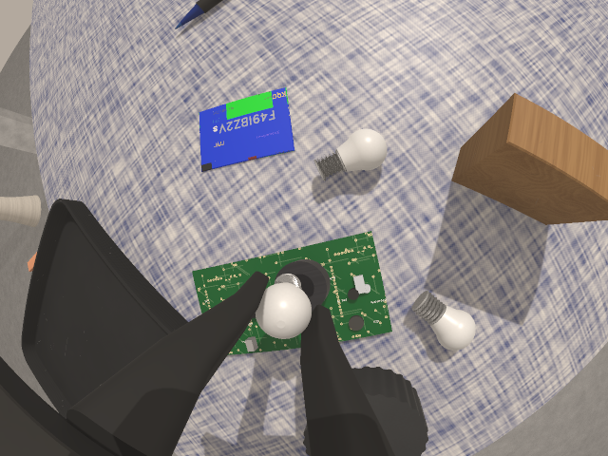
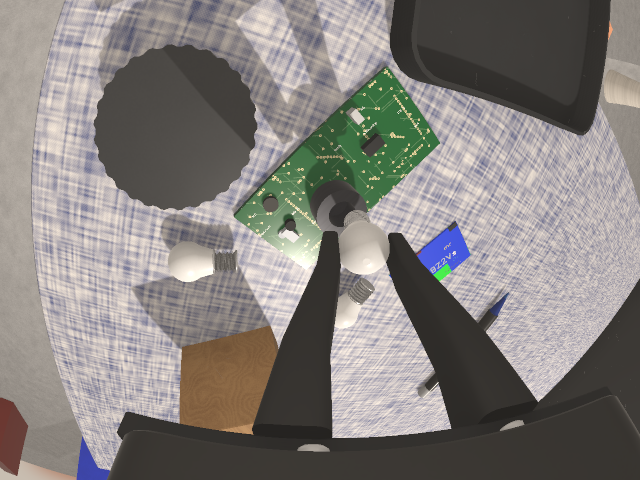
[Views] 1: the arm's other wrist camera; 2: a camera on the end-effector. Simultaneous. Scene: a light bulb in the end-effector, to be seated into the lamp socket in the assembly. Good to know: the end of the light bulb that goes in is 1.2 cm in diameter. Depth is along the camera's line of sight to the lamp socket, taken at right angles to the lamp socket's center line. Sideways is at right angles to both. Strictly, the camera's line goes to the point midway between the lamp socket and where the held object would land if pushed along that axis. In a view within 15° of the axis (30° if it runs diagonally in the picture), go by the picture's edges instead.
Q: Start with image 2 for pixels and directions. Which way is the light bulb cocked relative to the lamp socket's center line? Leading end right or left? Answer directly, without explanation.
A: Right
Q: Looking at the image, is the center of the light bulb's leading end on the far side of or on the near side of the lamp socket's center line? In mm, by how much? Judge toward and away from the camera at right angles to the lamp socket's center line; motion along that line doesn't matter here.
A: 2.5 mm to the far side
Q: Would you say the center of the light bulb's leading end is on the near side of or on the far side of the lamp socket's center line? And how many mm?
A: 2.5 mm to the far side
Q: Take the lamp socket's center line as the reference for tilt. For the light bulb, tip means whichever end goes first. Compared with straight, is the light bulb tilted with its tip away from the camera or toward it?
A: It's tilted with its tip away from the camera.
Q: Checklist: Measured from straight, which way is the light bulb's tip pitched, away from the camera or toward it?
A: The tip is pitched 13° away from the camera.
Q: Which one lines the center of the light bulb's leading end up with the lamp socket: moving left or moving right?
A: Left
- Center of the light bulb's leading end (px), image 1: [287, 285]
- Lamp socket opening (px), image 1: [299, 288]
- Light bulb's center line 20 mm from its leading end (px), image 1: [284, 305]
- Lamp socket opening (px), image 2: [342, 214]
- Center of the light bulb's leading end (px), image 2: [356, 221]
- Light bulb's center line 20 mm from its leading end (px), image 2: [361, 242]
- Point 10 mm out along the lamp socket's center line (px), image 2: [349, 224]
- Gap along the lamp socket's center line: 7.8 mm
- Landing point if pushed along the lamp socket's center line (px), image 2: [350, 214]
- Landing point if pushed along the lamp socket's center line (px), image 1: [292, 283]
